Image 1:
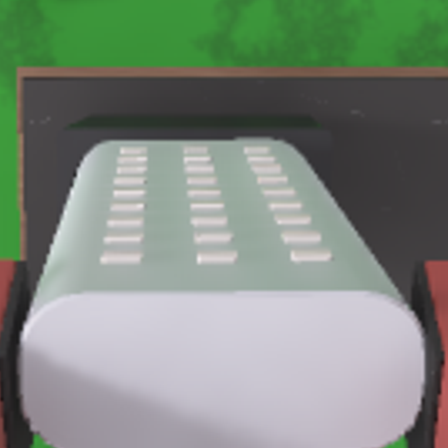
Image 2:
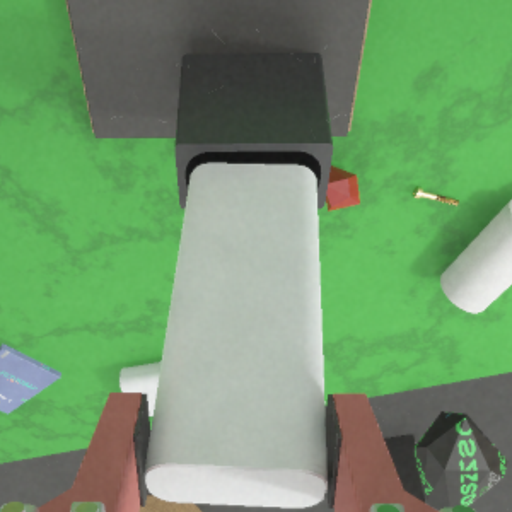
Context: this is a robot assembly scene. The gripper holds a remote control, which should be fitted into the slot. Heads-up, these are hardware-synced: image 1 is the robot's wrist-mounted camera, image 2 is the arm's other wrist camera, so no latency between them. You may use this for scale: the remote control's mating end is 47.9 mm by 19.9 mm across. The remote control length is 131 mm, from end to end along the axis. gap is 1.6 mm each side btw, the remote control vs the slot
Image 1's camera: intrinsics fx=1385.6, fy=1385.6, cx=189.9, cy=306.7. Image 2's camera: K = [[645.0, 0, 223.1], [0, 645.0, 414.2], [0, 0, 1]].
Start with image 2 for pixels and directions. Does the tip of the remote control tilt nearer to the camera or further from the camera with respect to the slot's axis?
further

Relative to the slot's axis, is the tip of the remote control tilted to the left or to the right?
right

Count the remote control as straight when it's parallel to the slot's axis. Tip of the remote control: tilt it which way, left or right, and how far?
3° to the left

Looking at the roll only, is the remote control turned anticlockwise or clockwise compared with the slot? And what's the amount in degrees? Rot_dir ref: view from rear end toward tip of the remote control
0°

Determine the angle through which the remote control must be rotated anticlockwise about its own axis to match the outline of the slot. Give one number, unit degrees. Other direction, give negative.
0

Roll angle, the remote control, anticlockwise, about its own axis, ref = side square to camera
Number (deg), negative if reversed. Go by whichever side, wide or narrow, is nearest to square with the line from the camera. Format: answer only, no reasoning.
2

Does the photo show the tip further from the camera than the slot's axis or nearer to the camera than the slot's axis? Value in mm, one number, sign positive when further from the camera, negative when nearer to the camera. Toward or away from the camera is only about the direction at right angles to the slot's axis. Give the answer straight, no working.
3

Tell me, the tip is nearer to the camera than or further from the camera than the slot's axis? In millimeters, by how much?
further, 3 mm
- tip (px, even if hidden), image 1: [193, 187]
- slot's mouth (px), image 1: [193, 199]
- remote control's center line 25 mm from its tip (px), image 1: [197, 209]
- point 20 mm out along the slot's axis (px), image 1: [191, 210]
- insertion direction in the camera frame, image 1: [0.03, -0.18, 0.98]
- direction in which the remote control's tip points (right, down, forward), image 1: [-0.02, -0.25, 0.97]
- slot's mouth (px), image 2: [252, 178]
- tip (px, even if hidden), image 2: [252, 186]
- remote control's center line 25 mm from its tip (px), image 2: [250, 228]
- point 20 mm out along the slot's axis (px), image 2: [253, 214]
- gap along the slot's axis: 2 mm
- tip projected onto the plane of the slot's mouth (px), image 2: [252, 183]
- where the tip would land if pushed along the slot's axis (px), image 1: [193, 186]
